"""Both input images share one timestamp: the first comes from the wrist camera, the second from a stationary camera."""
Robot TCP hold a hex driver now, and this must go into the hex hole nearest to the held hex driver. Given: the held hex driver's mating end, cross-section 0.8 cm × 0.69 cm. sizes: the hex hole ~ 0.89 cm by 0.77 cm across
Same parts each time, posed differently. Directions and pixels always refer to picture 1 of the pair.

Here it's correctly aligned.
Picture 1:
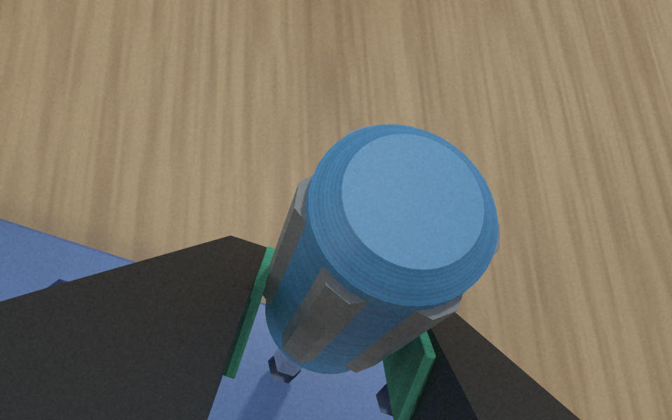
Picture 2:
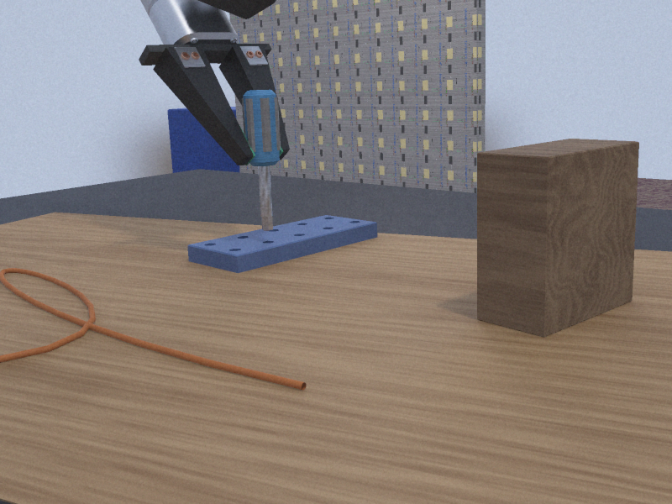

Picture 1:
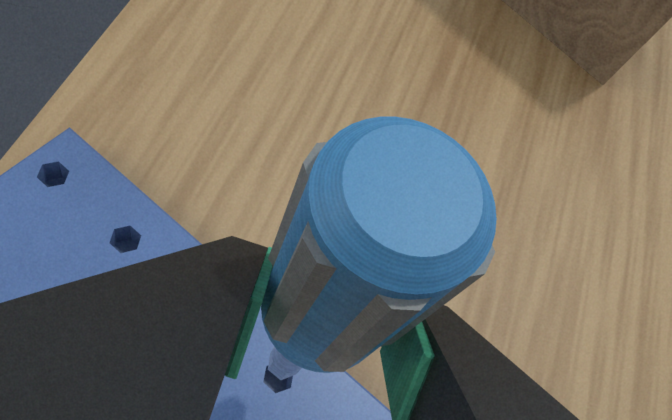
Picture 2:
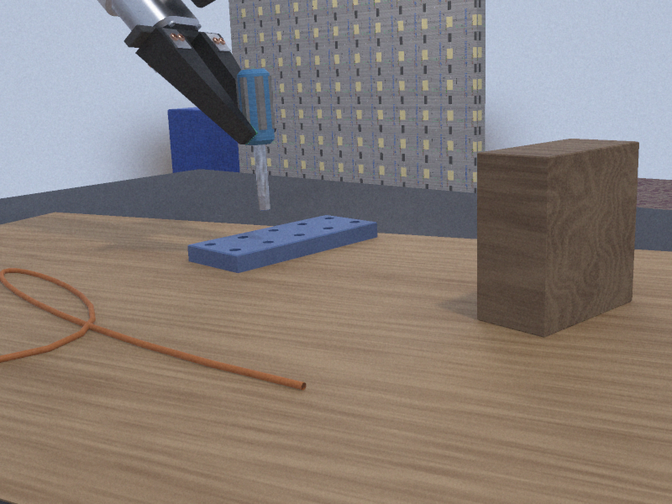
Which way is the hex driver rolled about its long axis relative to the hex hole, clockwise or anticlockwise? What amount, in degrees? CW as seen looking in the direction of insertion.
Anticlockwise, 2.2°
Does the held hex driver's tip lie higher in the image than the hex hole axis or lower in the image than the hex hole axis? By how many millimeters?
Lower, 1.7 mm

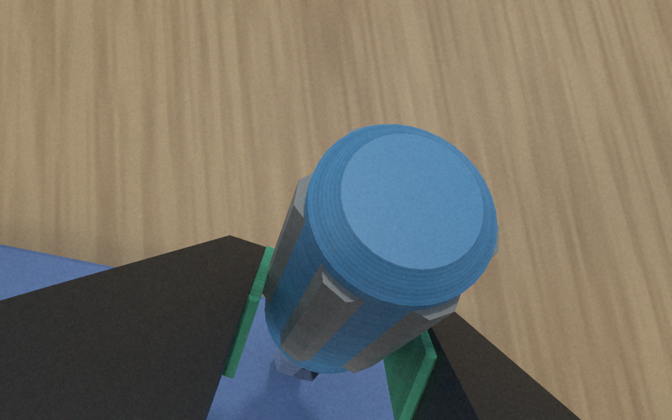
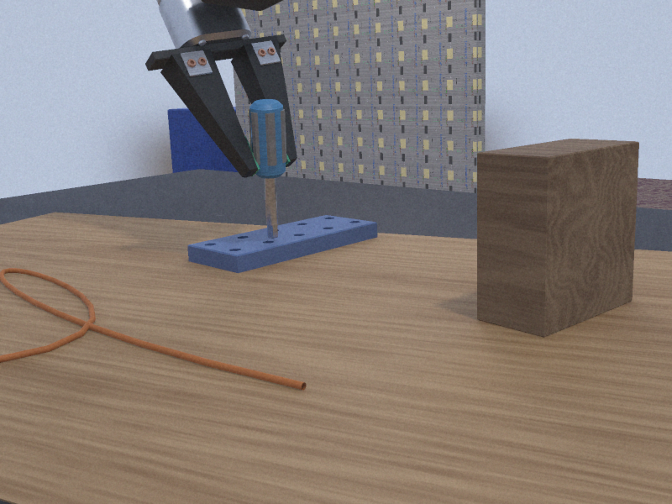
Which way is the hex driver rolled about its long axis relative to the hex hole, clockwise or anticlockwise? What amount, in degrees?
Clockwise, 6.8°
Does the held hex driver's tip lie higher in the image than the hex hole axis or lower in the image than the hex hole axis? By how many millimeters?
Higher, 0.8 mm
